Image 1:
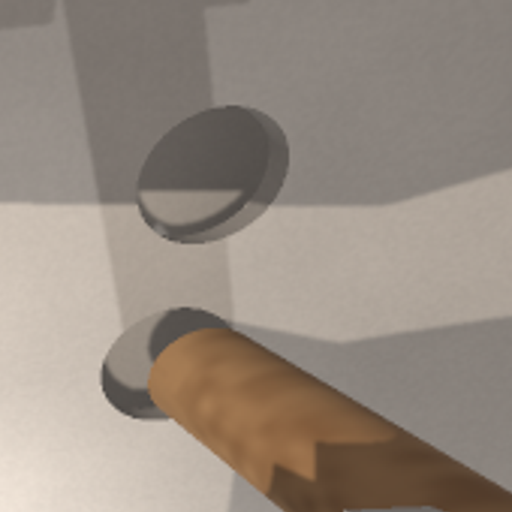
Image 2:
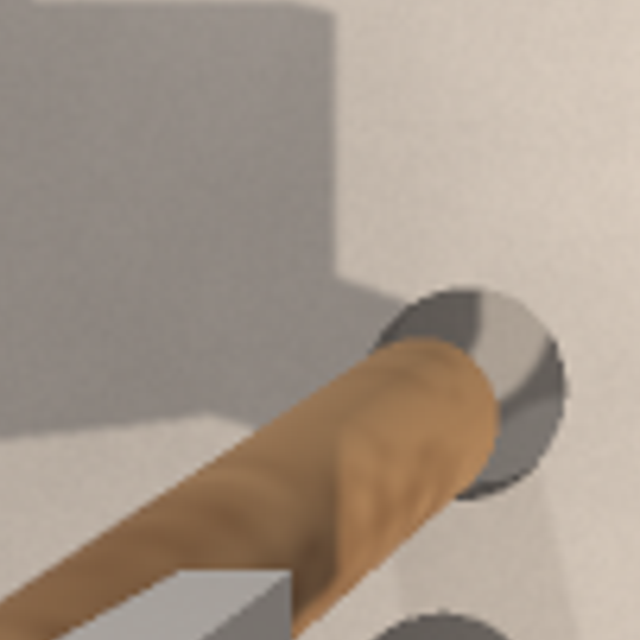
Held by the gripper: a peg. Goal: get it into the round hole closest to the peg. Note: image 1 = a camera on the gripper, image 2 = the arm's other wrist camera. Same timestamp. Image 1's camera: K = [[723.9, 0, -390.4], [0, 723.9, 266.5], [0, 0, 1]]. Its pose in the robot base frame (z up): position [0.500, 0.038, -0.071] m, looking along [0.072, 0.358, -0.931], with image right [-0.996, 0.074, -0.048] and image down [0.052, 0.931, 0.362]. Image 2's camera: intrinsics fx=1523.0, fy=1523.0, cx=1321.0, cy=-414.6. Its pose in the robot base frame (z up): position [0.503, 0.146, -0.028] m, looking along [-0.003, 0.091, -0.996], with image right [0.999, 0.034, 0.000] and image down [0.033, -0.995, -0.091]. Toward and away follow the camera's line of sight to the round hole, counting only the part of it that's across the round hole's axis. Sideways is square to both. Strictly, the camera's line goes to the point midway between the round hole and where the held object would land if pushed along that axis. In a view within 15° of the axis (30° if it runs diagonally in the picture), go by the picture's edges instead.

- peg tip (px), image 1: (202, 373)
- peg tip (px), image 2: (416, 422)
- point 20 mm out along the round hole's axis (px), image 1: (296, 459)
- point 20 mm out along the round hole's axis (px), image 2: (299, 521)
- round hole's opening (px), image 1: (168, 366)
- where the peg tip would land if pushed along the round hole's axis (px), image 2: (442, 402)
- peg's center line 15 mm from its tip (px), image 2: (288, 521)
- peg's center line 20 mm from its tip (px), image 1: (345, 474)
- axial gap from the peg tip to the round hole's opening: 3.6 mm
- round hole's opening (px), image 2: (463, 393)
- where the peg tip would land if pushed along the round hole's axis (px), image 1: (183, 360)
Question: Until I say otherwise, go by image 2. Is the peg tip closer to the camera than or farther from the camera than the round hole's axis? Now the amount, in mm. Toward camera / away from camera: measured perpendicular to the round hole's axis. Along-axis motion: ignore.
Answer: farther, 1.8 mm
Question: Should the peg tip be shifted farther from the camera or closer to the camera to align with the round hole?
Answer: closer
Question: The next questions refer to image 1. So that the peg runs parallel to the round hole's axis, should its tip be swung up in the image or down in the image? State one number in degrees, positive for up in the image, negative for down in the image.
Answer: 0
